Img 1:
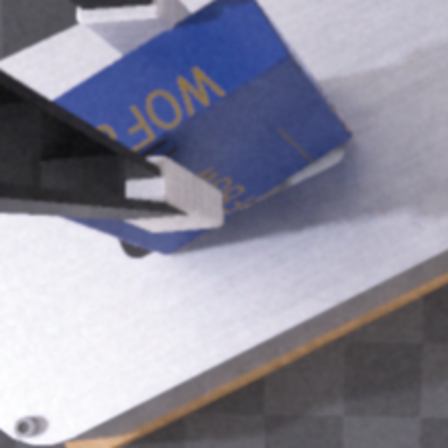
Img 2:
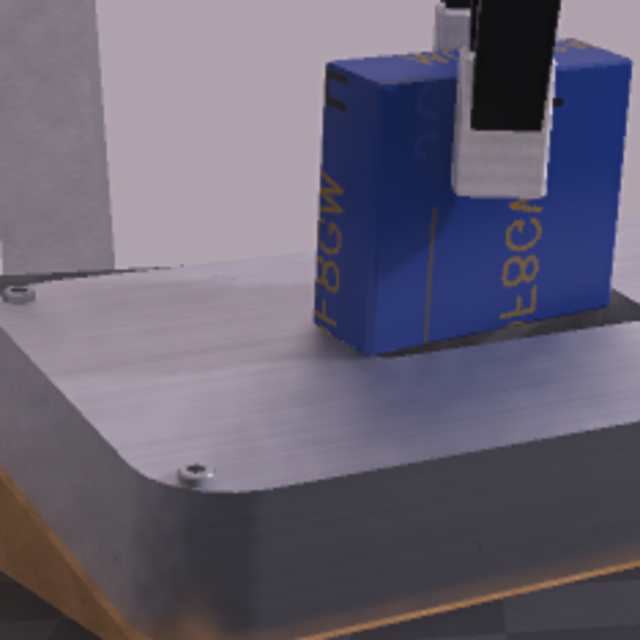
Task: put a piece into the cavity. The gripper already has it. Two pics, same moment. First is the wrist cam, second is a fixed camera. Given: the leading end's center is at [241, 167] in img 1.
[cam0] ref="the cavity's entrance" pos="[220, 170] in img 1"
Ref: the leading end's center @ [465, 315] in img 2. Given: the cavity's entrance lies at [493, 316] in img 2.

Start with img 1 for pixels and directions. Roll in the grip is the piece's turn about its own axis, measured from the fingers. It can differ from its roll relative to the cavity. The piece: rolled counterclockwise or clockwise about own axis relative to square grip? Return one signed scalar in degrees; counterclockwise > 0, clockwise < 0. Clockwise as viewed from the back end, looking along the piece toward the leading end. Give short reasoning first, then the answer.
Across its leading end, its midline runs from [148, 227] to [333, 108]
Square in the fingers, that would run from [132, 176] to [350, 158]
So it's rolled about 29° counterclockwise
So: 29
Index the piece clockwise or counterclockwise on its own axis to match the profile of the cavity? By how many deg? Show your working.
Across its leading end, its midline runs from [148, 227] to [333, 108]
Matched to the cavity, that would run from [142, 216] to [340, 119]
So it's rolled about 7° counterclockwise
So: clockwise, 7°
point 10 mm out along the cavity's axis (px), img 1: [198, 154]
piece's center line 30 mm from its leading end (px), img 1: [168, 113]
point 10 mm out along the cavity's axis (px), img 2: [499, 251]
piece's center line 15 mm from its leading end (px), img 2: [472, 217]
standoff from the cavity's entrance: 0.1 mm
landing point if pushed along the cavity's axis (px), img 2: [465, 316]
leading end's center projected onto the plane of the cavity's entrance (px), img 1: [242, 167]
